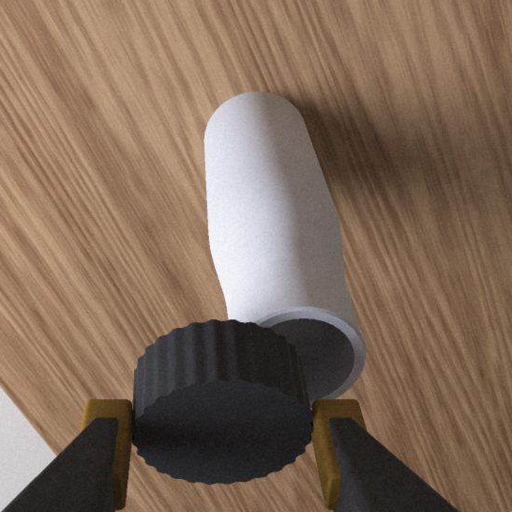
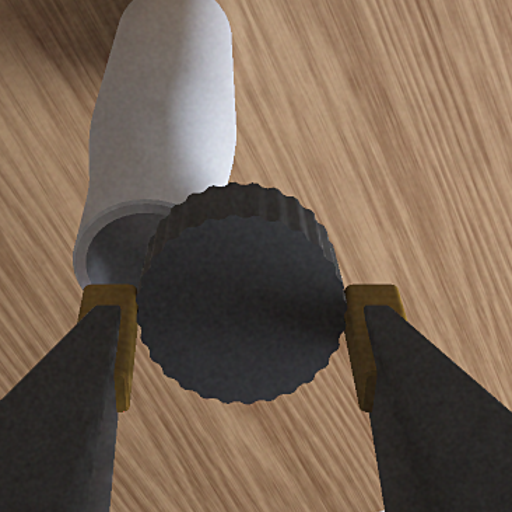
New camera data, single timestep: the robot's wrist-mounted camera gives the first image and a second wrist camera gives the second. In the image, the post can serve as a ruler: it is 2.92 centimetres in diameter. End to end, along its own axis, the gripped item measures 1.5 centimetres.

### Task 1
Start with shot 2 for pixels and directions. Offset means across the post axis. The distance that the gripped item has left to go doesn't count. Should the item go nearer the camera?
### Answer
No

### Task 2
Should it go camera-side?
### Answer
No.

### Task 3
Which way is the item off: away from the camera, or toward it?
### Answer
toward

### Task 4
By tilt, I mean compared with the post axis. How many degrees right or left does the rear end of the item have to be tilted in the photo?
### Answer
2° right.

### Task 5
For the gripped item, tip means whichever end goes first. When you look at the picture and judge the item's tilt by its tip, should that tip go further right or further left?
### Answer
The tip should go further left.

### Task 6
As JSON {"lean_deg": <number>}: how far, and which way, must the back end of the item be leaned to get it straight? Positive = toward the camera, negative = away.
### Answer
{"lean_deg": -10}

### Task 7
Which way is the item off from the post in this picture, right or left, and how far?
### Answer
Right, 17.5 mm
